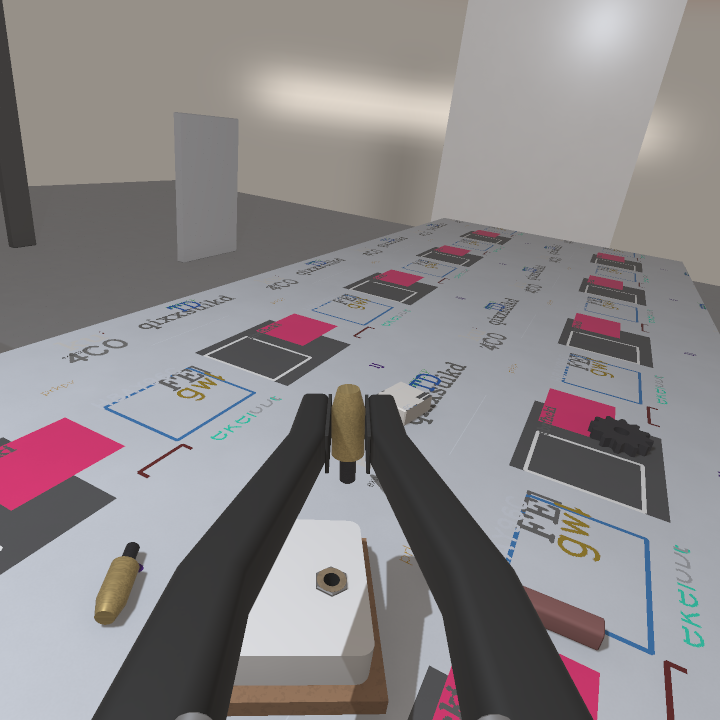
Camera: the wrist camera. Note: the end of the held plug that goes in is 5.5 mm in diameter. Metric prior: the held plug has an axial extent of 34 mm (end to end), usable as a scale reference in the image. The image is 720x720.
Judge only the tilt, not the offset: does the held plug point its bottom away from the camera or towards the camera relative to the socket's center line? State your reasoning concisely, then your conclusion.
If it were straight, the held plug would be seen about 52° from end-on
It's seen about 54° from end-on
Its back end leans 54 - 52 = 2° away from the camera, so its bottom points towards the camera
Final answer: Towards
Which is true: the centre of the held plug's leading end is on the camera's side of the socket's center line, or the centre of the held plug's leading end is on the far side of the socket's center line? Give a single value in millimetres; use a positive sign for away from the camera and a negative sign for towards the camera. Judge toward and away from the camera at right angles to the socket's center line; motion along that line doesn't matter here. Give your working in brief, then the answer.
Bottom at (347, 480), socket at (331, 579)
Gap along the axis ≈ 43.7 mm
Pushed straight in, it lands at (334, 575)
Its miss has a component of 4.1 px away from the camera
Scale that way ≈ 2.18 px/mm
Offset = 4.1 / 2.18 = 1.9 mm
Final answer: +1.9
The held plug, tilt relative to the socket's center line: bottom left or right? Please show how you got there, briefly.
Bottom at (347, 480)
30 mm back along its center line: (348, 401)
If it were straight, that would be at (357, 403)
The difference has a component of 9.4 px left
At about 3.19 px/mm, that's 9.4 / 3.19 = 2.9 mm
Its back end leans asin(2.9 / 30) = 6° that way, so its bottom points right
Final answer: Right
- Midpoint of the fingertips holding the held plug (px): (348, 411)
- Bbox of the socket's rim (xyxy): [323, 572, 339, 586]
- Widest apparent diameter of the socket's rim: 17 px
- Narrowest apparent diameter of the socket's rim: 13 px
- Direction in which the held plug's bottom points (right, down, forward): [-0.02, 0.93, 0.37]
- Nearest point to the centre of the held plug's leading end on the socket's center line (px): (344, 483)
